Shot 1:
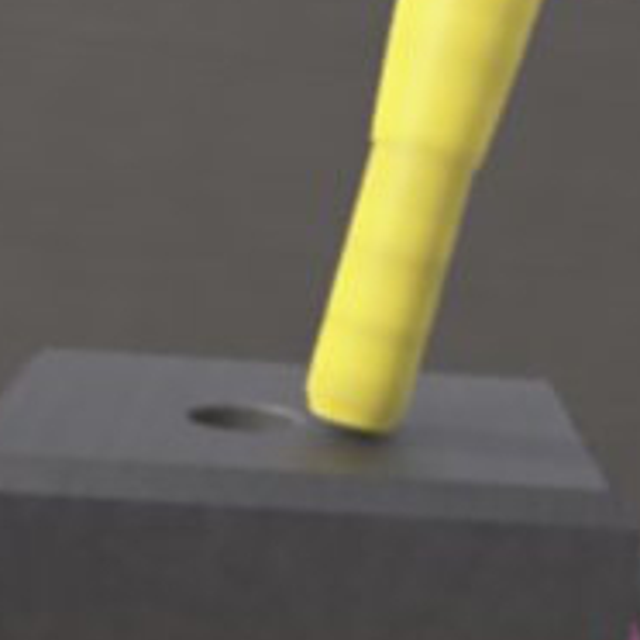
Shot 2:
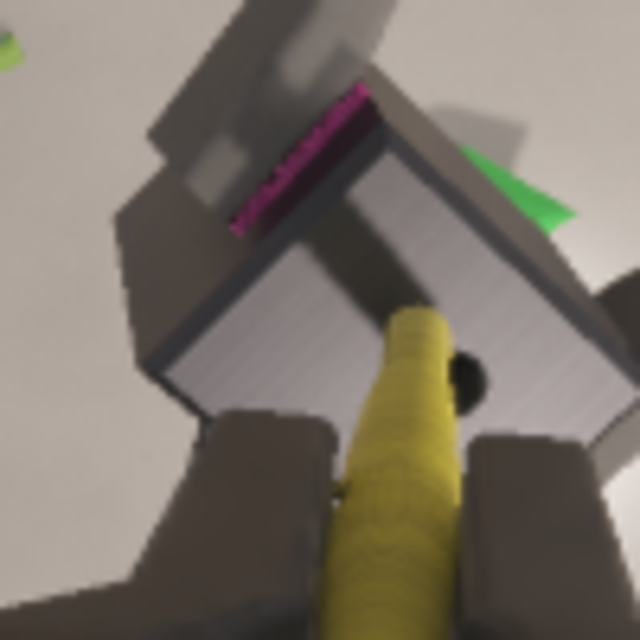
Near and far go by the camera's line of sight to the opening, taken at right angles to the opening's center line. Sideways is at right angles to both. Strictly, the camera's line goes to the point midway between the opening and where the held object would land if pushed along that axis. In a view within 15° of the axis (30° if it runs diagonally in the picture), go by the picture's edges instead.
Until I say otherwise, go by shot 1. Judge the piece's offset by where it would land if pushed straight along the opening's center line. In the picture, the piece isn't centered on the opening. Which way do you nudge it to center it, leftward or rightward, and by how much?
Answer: Leftward, 6.3 mm

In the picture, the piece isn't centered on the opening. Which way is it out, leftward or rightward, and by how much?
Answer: Rightward, 6.3 mm

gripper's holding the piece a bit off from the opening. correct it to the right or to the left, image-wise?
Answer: to the left

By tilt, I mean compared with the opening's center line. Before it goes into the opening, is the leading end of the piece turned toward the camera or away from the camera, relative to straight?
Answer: toward

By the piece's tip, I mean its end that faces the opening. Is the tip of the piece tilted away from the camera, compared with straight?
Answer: No

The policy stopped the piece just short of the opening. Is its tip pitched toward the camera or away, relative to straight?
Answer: Its tip is pitched toward the camera.

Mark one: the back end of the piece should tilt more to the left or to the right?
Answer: left

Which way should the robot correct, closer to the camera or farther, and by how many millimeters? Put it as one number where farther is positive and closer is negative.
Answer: +1.7 mm

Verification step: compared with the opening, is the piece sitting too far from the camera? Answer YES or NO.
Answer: NO
